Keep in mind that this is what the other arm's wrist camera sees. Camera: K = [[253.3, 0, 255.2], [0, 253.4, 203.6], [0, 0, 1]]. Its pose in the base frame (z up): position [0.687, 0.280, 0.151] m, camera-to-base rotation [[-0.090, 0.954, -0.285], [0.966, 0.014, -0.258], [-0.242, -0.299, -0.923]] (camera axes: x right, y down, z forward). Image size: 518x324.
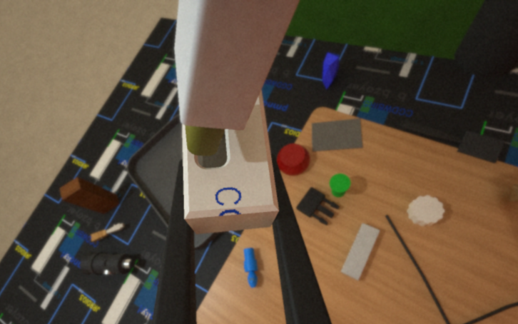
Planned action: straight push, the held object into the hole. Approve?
Not yet. Swing the held object's rear end 17 degrees left, pivoting on its tip. Turn it 3 degrees clockwise, as seen from its rear end. Move the held object 3 mm right. Then guide it straight in.

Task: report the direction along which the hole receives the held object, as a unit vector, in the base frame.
[0.03, -0.30, -0.95]

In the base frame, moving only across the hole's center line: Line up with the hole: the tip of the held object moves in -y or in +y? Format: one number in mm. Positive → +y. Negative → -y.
+3

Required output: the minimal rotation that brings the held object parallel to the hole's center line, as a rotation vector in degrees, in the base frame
[16, 7, -2]

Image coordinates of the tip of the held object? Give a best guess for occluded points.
[199, 127]

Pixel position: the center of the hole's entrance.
[210, 136]

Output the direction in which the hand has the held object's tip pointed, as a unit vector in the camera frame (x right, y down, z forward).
[-0.34, 0.39, 0.86]

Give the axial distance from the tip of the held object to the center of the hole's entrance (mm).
5

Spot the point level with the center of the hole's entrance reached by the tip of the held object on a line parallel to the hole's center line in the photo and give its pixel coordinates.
[201, 137]
